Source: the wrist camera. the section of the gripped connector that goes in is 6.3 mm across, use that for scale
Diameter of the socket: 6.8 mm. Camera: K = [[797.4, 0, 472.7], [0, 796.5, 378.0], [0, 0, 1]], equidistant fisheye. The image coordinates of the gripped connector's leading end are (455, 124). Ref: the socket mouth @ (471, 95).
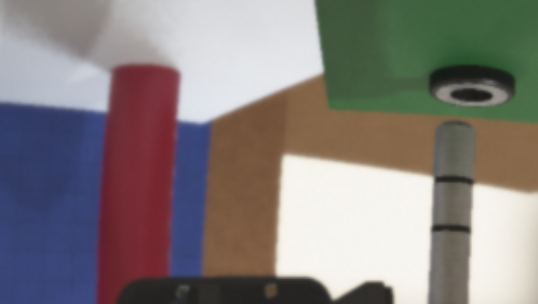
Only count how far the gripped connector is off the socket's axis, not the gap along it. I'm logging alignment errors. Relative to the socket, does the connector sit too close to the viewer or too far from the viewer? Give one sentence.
It sits too far from the viewer.
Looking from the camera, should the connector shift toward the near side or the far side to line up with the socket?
Near side
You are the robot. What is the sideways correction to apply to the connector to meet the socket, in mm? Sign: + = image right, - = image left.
+2.2 mm
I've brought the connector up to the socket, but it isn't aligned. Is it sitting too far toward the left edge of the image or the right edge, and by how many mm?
The left edge, 2.2 mm
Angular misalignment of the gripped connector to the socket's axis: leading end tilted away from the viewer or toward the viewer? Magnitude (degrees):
0°
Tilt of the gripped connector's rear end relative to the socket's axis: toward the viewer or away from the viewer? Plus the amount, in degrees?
0°
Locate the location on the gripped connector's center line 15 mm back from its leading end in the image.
(451, 218)
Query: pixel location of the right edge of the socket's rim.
(493, 96)
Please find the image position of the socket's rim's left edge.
(449, 94)
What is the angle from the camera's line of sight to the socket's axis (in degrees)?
71
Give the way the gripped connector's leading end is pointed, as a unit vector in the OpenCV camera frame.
[0.04, -1.00, -0.03]
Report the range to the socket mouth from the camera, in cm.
12.6 cm
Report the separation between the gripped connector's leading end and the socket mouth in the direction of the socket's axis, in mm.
4.4
